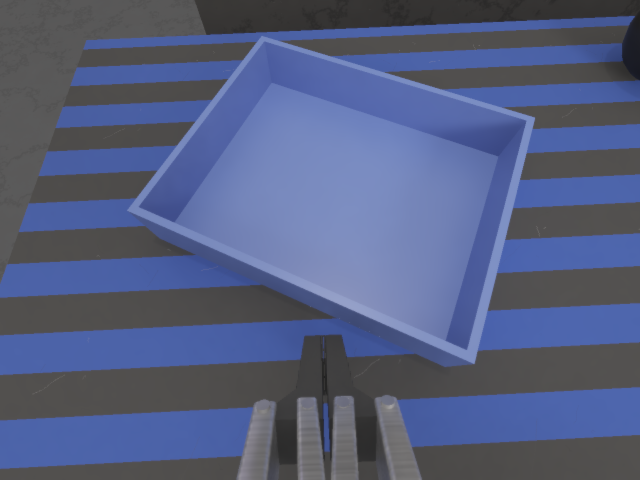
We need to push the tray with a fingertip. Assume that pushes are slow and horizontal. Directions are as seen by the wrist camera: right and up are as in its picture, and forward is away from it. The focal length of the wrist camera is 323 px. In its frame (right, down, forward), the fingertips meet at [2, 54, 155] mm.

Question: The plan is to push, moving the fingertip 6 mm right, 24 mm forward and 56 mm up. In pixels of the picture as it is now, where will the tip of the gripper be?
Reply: [333, 236]

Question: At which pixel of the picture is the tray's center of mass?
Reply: [340, 186]

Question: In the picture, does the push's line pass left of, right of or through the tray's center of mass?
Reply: Through it

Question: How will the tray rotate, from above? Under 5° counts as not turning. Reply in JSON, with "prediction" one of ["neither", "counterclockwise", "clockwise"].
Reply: {"prediction": "neither"}
